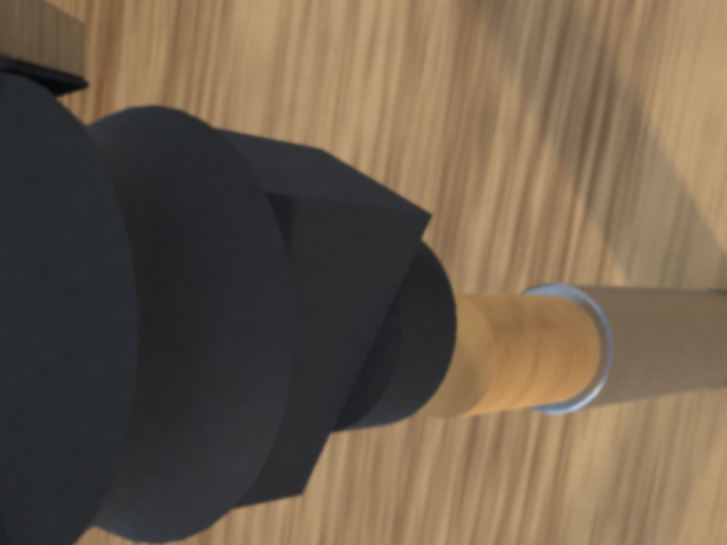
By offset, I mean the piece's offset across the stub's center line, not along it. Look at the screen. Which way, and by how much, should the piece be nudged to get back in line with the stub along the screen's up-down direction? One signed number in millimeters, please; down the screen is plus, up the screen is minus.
+5.6 mm
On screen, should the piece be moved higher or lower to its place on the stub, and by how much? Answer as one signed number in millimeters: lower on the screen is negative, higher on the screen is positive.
-5.6 mm
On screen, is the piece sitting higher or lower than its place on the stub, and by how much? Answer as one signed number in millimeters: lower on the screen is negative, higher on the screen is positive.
+5.6 mm
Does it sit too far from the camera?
Yes.
